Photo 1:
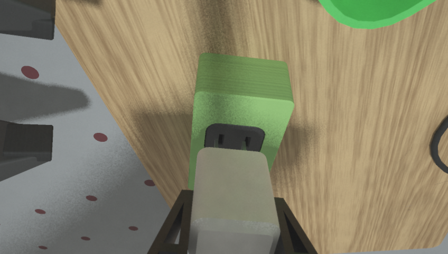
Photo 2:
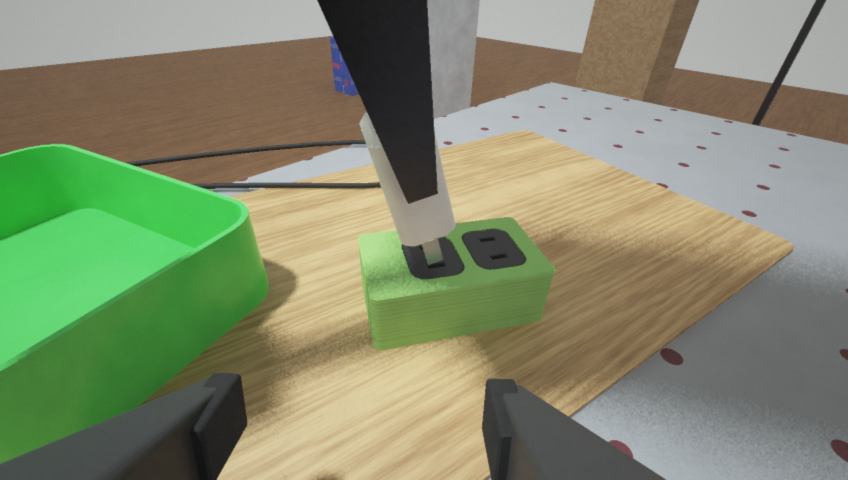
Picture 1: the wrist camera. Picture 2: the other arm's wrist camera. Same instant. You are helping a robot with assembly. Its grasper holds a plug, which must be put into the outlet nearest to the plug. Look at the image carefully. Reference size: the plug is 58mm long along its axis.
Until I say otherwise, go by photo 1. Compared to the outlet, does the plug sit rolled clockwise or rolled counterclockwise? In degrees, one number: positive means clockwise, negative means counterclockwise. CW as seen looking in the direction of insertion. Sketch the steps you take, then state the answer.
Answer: Across its leading end, its midline runs from (214, 143) to (244, 146)
Matched to the outlet, that would run from (214, 143) to (244, 146)
So it's rolled about 0°
So: 0
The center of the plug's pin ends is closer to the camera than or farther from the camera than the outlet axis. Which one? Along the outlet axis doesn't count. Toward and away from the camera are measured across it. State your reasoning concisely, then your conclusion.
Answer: Photo 1: leading end at (229, 144), outlet at (233, 141)
Photo 2: leading end at (431, 252), outlet at (432, 255)
Let g be the gap along the axis, d the offset away from photo 1's camera, and s the offset to the right in photo 1
s ≈ -2.1 mm
In photo 1 it looks 1.9 mm out along the axis: 0.76 g + 0.65 d + 0.01 s = 1.9
In photo 2 it looks -0.4 mm across the axis (right is positive): 0.91 d - 0.41 s = -0.4
Solving: g = 3.7 mm, d = -1.4 mm
So: closer
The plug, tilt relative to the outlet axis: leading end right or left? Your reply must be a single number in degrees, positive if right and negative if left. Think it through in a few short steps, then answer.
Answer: Leading end at (229, 144)
50 mm back along its center line: (232, 229)
If it were straight, that would be at (227, 249)
The difference has a component of 4.8 px right
At about 2.81 px/mm, that's 4.8 / 2.81 = 1.7 mm
Its back end leans asin(1.7 / 50) = 2° that way, so its leading end points left
So: -2
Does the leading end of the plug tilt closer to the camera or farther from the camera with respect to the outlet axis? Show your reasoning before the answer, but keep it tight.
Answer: If it were straight, the plug would be seen about 50° from end-on
It's seen about 35° from end-on
Its back end leans 50 - 35 = 15° closer to the camera, so its leading end points farther from the camera
So: farther
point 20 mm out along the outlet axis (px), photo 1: (233, 175)
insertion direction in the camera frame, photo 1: [0.02, -0.73, 0.68]
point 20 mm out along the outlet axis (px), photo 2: (433, 215)
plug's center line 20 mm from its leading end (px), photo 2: (419, 213)
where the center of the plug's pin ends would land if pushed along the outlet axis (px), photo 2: (430, 259)
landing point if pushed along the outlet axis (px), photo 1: (229, 139)
